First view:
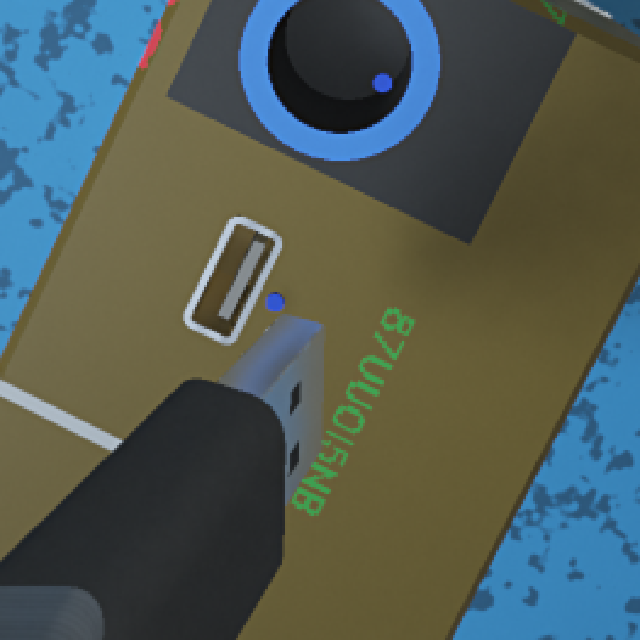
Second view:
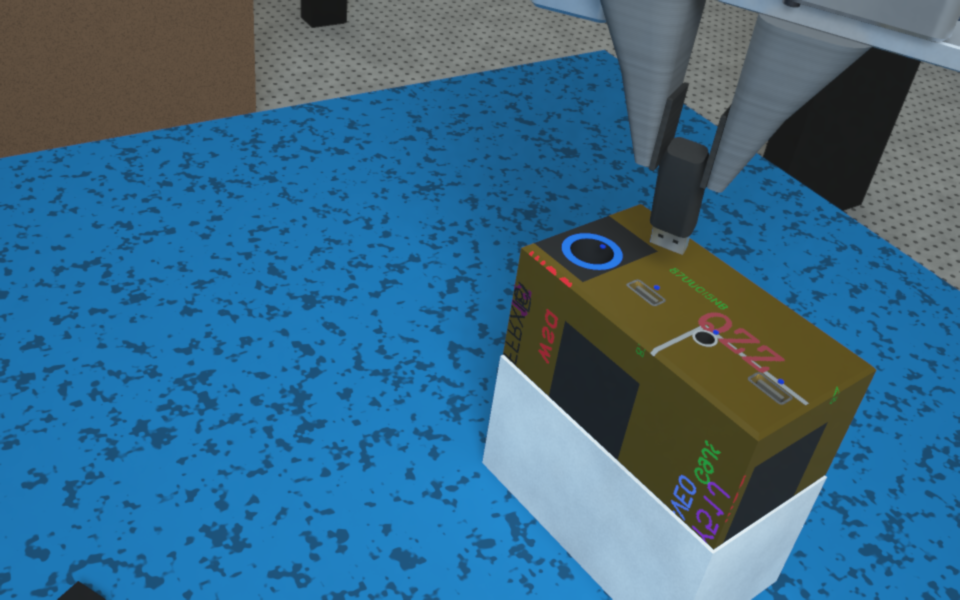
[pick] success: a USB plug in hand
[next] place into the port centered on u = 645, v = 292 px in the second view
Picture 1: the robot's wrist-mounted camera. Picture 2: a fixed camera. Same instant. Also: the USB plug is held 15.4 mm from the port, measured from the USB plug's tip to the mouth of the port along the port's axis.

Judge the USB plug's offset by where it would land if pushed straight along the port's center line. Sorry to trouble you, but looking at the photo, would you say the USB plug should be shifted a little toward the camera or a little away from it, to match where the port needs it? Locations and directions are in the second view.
toward
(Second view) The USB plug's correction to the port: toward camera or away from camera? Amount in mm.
Toward camera, 9 mm.
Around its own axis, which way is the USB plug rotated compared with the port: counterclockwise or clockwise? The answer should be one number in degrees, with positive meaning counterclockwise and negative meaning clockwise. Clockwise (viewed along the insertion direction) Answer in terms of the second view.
24.2
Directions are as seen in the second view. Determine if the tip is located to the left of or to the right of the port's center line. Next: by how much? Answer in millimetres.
3 mm right
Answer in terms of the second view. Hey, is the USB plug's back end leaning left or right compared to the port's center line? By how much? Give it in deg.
2.7° left
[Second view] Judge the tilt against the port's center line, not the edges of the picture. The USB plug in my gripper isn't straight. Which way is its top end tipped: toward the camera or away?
Toward the camera.
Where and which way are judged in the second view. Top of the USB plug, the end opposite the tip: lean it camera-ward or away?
Away
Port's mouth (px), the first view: (232, 280)
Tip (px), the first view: (302, 380)
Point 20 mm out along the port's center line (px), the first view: (183, 396)
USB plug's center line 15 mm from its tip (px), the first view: (208, 500)
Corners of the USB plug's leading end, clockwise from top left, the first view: (281, 311), (325, 322), (323, 450), (279, 436)
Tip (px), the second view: (668, 244)
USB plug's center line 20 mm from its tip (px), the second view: (676, 207)
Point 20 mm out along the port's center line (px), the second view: (659, 245)
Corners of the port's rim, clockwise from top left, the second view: (628, 285), (638, 280), (663, 300), (653, 304)
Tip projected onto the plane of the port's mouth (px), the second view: (658, 279)
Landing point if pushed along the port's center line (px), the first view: (319, 293)
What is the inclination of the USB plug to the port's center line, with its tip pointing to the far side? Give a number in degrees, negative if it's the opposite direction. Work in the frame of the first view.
-6.9
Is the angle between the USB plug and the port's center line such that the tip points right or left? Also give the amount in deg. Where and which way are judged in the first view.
19.1° right
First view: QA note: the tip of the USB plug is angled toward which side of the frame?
Right
